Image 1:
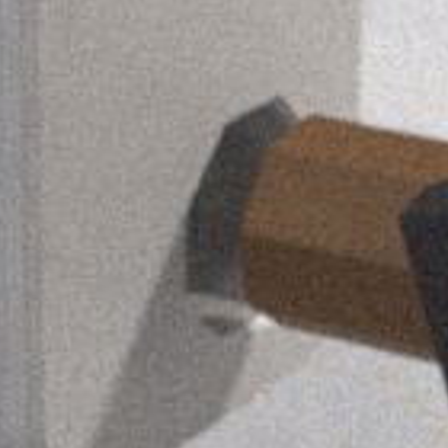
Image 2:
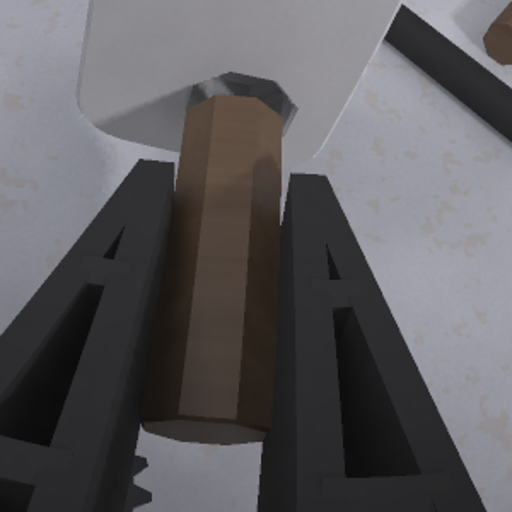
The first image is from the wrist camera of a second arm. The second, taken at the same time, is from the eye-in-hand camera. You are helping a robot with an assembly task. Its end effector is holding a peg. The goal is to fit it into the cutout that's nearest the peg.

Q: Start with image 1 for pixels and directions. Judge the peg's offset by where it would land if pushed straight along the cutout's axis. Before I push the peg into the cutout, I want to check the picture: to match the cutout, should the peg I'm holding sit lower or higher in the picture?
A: lower

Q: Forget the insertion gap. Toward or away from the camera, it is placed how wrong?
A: Too much toward the camera

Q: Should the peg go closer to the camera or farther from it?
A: Farther

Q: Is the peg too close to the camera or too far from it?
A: Too close
